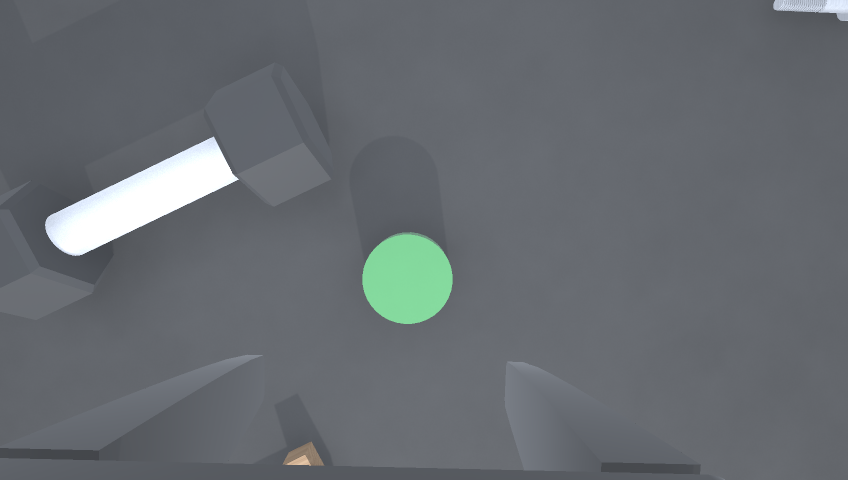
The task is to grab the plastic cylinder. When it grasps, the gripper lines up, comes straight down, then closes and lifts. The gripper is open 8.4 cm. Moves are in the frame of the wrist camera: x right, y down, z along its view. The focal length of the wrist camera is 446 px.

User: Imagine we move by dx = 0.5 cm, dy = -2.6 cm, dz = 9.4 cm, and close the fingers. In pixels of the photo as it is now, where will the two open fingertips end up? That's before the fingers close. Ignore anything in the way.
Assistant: (333, 279) and (483, 283)

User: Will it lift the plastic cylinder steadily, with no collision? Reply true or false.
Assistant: true

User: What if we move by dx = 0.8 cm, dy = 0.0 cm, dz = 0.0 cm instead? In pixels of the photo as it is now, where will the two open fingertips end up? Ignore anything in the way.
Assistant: (288, 376) and (529, 382)

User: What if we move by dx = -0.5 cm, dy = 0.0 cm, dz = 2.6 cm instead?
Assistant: (275, 356) and (482, 362)

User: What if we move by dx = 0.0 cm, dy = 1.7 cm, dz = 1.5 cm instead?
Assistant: (278, 408) and (498, 413)

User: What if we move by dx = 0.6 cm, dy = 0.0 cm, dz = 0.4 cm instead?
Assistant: (286, 372) and (520, 378)
